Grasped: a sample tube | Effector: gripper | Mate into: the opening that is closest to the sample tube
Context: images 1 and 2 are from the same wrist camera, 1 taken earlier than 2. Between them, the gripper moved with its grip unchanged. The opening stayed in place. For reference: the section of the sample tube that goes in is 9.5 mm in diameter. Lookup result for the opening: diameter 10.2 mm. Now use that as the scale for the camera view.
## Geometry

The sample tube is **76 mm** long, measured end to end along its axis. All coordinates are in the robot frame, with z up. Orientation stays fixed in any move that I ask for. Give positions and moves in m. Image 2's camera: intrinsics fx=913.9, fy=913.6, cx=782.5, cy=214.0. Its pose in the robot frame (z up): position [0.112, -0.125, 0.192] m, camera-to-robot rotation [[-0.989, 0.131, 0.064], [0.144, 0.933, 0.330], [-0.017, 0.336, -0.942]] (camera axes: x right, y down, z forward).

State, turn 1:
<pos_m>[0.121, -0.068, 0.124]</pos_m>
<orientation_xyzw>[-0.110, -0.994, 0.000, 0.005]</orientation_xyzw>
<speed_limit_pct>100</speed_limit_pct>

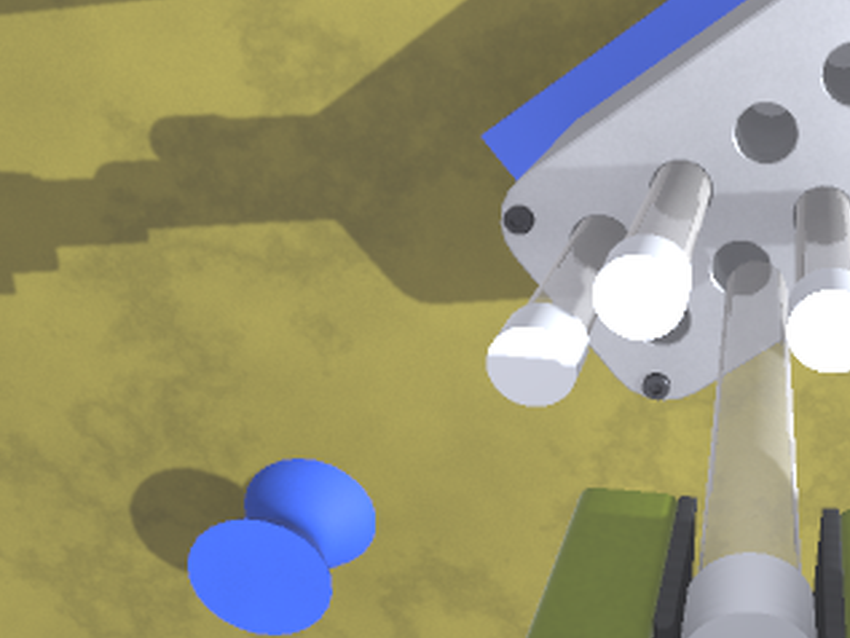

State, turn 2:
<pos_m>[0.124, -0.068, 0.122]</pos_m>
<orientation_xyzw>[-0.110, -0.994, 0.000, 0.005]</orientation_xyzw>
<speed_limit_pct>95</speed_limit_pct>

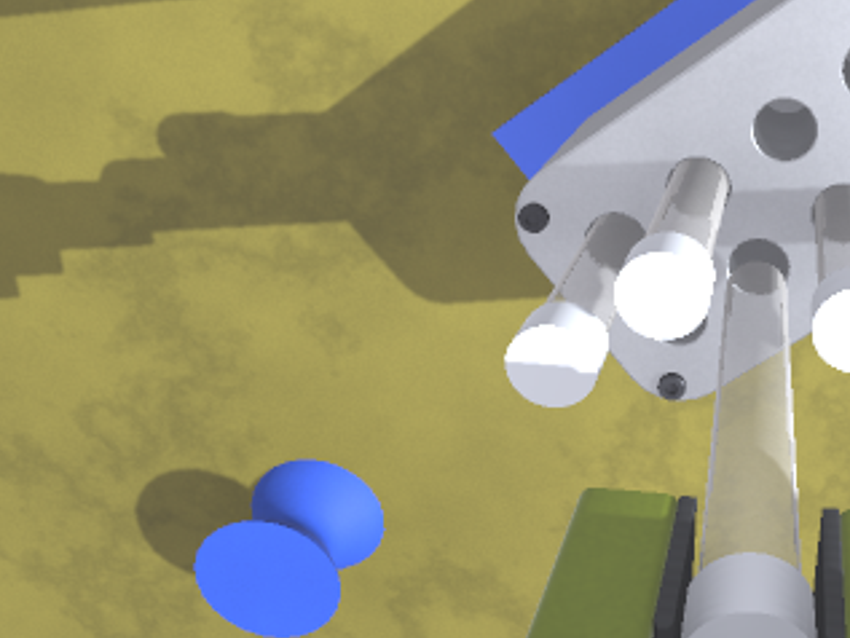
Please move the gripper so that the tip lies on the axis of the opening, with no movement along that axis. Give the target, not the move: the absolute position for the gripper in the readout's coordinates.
[0.124, -0.068, 0.122]
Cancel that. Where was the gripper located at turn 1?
[0.121, -0.068, 0.124]
